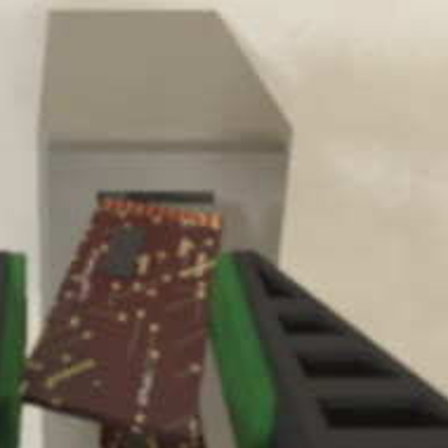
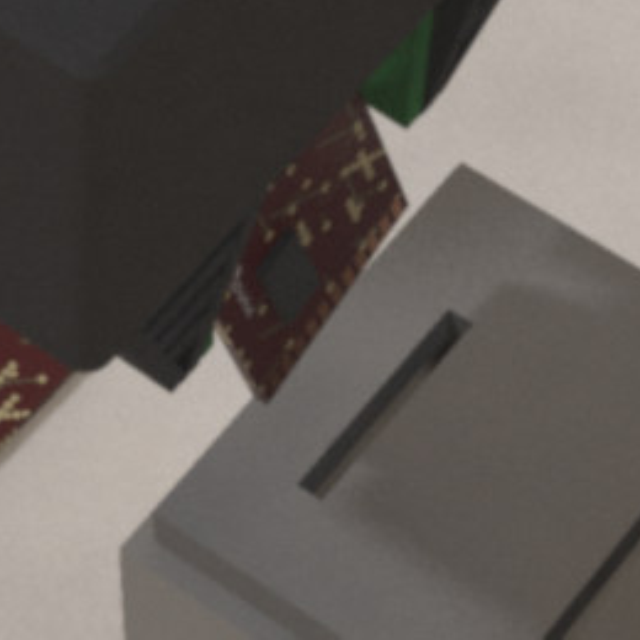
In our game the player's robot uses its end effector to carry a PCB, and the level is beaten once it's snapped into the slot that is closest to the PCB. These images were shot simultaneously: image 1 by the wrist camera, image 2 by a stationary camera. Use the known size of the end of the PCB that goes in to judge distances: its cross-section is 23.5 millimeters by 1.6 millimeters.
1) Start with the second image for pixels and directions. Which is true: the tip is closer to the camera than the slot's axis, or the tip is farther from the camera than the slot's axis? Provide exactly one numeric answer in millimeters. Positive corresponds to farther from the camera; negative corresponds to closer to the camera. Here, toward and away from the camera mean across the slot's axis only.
2.7
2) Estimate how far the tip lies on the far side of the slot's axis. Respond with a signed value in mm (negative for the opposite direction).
2.7
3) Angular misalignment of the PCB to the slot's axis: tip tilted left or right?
right
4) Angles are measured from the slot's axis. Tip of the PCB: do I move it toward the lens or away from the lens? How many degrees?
Toward the lens, 12.7°
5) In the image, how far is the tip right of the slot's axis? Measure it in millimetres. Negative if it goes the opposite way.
-5.3
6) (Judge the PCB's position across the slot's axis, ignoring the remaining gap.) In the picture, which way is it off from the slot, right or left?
left
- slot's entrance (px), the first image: (155, 197)
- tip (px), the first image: (160, 209)
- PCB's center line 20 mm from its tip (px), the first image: (141, 276)
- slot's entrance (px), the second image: (386, 403)
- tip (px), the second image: (332, 301)
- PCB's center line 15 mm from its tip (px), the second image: (303, 241)
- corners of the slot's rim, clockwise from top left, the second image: (448, 308), (473, 323), (321, 501), (296, 484)
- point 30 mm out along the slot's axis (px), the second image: (392, 224)
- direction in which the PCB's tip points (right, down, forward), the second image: [0.23, 0.44, 0.87]
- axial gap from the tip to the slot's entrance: 13.1 mm
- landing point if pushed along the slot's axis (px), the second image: (331, 376)
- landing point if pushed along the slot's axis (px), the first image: (153, 172)
